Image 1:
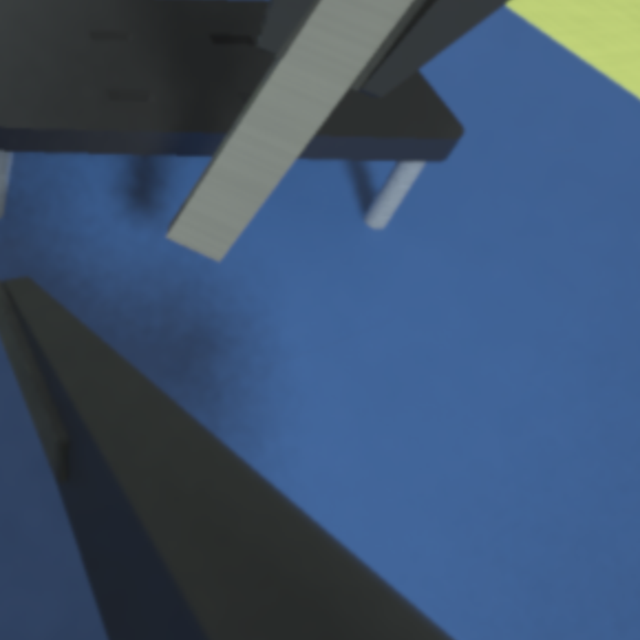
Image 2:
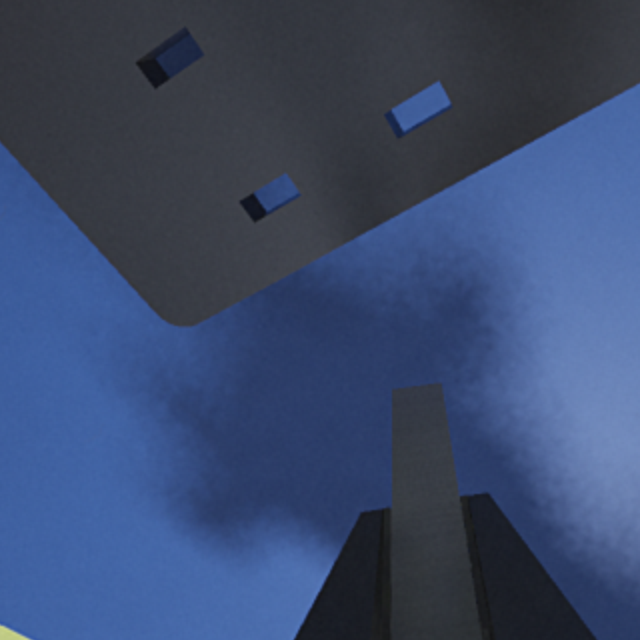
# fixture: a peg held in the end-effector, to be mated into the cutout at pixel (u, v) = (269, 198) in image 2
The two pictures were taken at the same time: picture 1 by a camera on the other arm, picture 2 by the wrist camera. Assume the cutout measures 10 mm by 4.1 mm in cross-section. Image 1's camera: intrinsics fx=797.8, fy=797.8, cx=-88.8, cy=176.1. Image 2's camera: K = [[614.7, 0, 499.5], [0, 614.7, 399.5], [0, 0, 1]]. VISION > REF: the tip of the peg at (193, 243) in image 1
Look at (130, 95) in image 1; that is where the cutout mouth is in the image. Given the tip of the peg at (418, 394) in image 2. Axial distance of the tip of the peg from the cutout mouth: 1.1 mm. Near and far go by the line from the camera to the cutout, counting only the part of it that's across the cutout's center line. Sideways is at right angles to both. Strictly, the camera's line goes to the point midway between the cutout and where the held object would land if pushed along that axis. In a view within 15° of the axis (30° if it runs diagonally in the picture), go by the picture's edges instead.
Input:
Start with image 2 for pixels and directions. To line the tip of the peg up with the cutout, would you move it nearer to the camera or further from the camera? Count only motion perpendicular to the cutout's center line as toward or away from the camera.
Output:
Nearer

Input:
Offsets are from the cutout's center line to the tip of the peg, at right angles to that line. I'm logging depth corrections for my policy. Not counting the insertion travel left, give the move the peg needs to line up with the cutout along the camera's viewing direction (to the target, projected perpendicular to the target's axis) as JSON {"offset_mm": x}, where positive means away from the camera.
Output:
{"offset_mm": -21.4}

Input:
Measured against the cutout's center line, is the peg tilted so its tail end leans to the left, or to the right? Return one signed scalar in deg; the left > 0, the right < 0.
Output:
-5

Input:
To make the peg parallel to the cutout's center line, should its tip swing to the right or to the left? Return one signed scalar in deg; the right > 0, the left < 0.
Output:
5

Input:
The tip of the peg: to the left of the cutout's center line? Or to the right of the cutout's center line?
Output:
Right

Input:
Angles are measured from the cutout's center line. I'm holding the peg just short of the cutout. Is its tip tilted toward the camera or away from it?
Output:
Away from the camera.

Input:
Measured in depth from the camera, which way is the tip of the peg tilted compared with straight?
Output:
Away from the camera

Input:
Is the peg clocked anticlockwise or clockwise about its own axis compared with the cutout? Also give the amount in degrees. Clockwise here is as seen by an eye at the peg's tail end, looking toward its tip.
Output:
Clockwise, 24°

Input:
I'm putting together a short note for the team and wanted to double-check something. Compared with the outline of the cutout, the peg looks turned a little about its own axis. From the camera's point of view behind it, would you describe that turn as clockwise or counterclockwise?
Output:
Clockwise
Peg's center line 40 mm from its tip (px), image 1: (321, 58)
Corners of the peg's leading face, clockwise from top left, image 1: (168, 224), (221, 248), (219, 262), (165, 237)
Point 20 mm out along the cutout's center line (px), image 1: (152, 15)
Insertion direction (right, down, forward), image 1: [-0.03, 0.73, 0.68]
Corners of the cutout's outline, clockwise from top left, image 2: (238, 201), (286, 173), (301, 195), (254, 223)
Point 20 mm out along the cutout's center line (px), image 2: (223, 238)
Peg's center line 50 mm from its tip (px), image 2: (432, 573)
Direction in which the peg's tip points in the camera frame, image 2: [-0.15, -0.47, 0.87]
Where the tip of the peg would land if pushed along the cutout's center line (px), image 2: (418, 391)
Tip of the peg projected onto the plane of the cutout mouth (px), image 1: (191, 247)
